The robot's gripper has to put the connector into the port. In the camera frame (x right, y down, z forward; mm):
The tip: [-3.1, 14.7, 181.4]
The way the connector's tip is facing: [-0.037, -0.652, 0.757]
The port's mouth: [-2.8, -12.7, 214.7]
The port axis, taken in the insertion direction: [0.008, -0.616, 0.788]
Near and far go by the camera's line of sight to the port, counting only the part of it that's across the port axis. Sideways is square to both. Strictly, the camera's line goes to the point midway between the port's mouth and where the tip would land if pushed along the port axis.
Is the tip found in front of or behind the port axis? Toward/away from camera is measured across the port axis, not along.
behind

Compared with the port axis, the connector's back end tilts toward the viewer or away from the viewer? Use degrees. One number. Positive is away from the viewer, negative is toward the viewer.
3

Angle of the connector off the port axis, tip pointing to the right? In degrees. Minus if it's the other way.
-3
